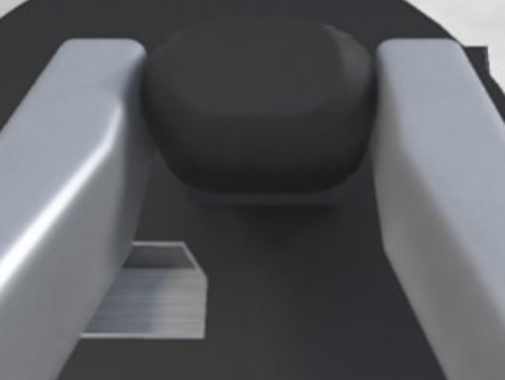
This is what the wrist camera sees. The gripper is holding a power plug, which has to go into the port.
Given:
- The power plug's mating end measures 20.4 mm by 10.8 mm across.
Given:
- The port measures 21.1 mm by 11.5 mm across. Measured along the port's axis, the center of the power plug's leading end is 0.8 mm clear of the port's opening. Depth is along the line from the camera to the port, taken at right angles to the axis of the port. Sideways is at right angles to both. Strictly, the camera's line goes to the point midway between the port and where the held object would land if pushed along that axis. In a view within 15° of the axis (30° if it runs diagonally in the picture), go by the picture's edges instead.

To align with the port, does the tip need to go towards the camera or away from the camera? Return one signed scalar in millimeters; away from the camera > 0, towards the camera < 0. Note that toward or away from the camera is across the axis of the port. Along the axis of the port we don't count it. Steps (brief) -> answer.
Tip at [267, 166], port at [122, 288]
Gap along the axis ≈ 0.8 mm
Pushed straight in, it lands at [267, 168]
Its miss has a component of 36.1 px away from the camera
Scale that way ≈ 7.06 px/mm
Offset = 36.1 / 7.06 = 5.1 mm
So: -5.1
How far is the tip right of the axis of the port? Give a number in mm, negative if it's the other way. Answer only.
24.5
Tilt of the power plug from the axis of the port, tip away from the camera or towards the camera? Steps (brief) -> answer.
Tip at [267, 166]
30 mm back along its center line: [258, 75]
If it were straight, that would be at [248, 59]
The difference has a component of 18.2 px towards the camera
At about 8.99 px/mm, that's 18.2 / 8.99 = 2.0 mm
Its rear end leans asin(2.0 / 30) = 4° that way, so its tip points away from the camera
So: Away
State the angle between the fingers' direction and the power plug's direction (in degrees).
56 degrees
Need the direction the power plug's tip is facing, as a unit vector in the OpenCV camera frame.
[0.00, 0.33, 0.94]
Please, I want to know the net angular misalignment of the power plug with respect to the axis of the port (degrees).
4 degrees
